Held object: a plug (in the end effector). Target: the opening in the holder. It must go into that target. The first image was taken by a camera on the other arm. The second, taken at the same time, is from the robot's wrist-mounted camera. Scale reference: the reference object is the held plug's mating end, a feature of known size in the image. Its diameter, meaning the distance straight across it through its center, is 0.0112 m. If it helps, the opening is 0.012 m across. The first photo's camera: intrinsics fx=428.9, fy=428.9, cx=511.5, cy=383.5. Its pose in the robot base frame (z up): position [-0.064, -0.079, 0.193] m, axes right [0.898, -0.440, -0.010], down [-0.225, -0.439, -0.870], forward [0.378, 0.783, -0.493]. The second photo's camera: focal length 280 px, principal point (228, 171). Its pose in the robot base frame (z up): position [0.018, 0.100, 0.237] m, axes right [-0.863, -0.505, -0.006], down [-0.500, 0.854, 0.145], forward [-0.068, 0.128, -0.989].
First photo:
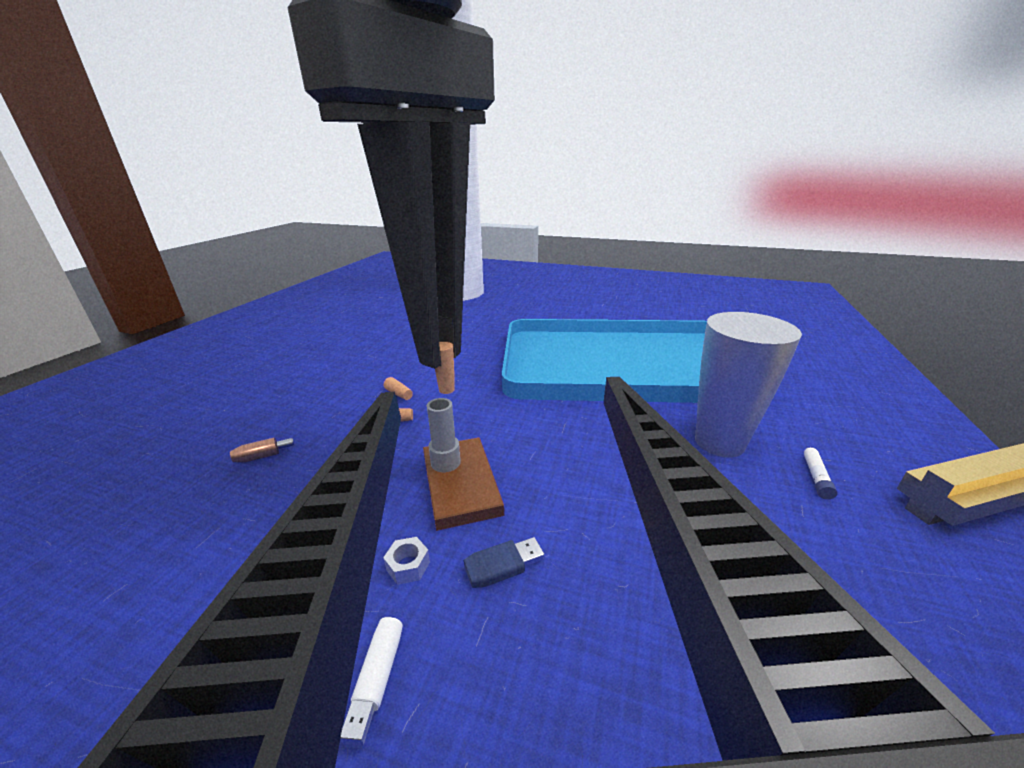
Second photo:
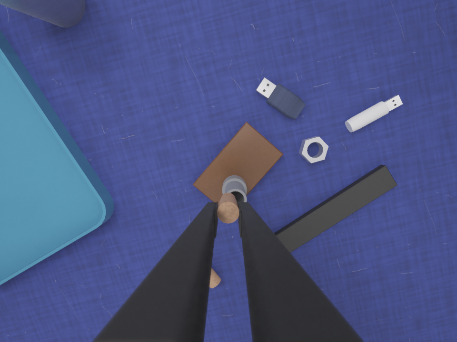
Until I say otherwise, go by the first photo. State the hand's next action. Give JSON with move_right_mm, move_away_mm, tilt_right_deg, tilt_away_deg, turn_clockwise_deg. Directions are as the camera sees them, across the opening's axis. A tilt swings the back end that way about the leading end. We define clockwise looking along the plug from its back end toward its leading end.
{"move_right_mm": -5.2, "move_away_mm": -1.7, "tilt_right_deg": 0, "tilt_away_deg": 0, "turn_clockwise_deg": 0}
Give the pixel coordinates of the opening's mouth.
(439, 404)
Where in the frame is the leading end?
(446, 390)
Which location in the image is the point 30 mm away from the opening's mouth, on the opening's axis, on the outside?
(434, 359)
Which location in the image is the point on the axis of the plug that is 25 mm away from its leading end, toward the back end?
(442, 352)
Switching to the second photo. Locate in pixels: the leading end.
(228, 199)
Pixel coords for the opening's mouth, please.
(235, 200)
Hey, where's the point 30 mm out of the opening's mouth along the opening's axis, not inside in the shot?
(236, 213)
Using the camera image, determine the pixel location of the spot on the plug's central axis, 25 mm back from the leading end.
(228, 210)
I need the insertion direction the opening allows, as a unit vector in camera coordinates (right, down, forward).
[0.01, -0.14, 0.99]
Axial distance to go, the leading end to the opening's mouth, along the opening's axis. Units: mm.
8.5 mm
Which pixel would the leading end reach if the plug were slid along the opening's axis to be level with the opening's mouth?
(228, 196)
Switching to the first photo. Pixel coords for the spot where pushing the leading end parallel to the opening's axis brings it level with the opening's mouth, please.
(447, 402)
